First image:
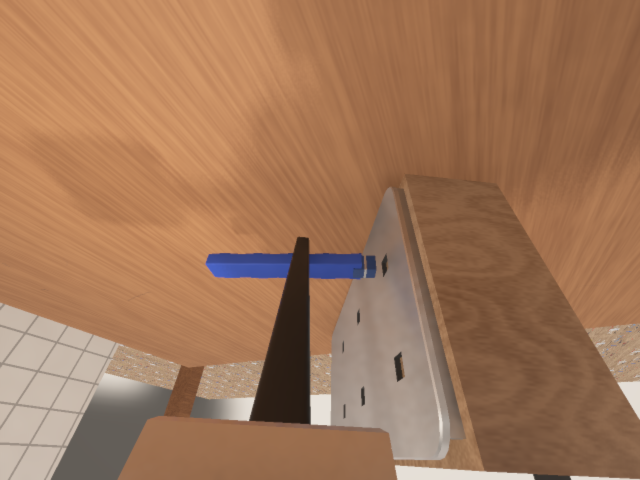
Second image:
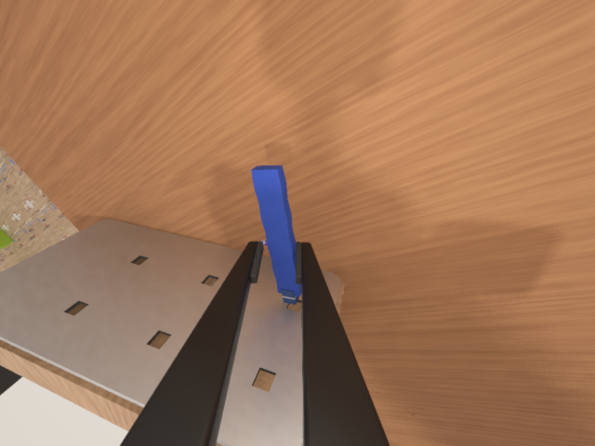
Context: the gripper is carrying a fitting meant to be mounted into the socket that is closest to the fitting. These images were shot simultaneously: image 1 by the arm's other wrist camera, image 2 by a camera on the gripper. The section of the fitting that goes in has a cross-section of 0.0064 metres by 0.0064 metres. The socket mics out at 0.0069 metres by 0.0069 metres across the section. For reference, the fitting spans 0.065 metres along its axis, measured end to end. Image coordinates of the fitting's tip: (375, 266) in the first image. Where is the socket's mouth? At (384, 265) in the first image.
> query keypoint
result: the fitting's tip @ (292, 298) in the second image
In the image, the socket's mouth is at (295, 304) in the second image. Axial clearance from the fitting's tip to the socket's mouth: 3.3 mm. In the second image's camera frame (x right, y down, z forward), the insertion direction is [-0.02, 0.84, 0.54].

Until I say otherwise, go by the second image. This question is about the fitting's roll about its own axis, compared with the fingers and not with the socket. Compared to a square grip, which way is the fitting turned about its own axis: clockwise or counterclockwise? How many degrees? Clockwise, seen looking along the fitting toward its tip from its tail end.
21° clockwise
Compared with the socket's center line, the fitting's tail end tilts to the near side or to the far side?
far side
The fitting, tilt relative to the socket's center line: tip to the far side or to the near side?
near side
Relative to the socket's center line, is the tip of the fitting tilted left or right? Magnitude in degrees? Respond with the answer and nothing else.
9° right
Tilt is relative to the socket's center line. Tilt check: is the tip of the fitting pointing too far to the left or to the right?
right
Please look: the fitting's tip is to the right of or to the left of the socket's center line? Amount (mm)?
1.6 mm left
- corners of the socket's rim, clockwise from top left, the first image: (386, 252), (388, 267), (383, 277), (381, 262)
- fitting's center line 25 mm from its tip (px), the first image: (310, 266)
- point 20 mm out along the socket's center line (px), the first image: (332, 260)
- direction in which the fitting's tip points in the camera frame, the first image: [1.00, 0.00, -0.08]
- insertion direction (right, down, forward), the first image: [0.99, 0.09, 0.05]
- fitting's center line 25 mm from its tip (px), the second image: (284, 257)
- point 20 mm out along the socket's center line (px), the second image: (296, 274)
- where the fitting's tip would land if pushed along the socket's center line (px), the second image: (292, 303)
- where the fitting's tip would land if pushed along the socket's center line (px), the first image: (383, 267)
